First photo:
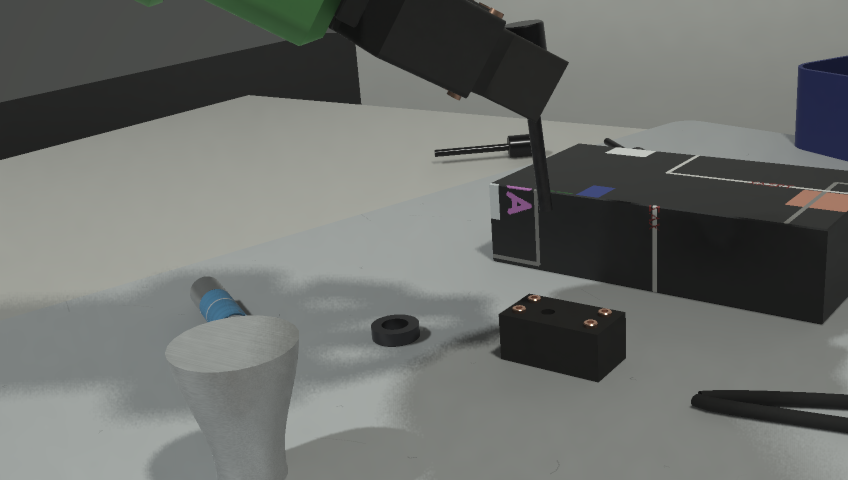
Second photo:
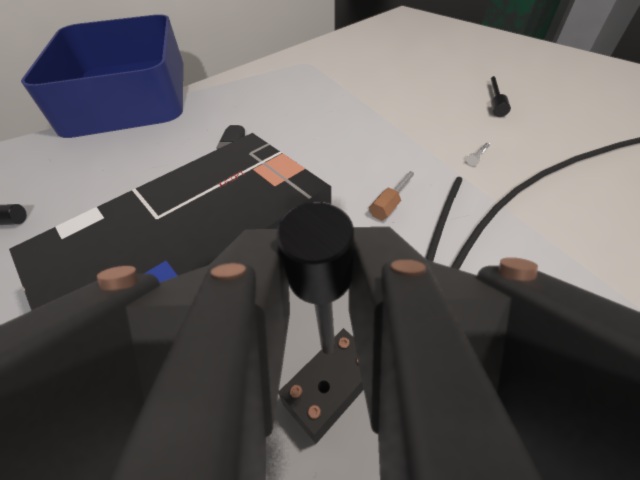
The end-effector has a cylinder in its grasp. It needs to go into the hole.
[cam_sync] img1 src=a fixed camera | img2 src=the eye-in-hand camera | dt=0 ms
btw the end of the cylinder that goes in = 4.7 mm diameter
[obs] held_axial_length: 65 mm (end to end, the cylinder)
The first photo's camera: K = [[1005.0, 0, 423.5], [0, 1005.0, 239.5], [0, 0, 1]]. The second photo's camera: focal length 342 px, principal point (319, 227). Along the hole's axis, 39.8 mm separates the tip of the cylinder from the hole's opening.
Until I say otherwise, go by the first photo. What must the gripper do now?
Swing the cylinder's rear end 5 deg right, pivoting on its tip. Shift the cylinder 0.7 mm left and 2.3 mm away from the camera. Then push it straight in.
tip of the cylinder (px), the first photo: (545, 210)
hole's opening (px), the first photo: (547, 311)
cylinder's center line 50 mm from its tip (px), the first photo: (527, 69)
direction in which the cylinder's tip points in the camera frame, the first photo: [0.16, 0.94, 0.31]
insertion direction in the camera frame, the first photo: [0.08, 0.94, 0.32]
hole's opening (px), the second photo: (323, 386)
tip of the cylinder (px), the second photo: (328, 347)
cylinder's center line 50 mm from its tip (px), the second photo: (319, 271)
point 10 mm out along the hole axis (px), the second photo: (323, 378)
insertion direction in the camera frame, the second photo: [0.03, 0.67, 0.74]
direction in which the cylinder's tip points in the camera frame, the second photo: [0.06, 0.61, 0.79]
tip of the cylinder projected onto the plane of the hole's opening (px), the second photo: (329, 386)
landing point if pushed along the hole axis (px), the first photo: (549, 314)
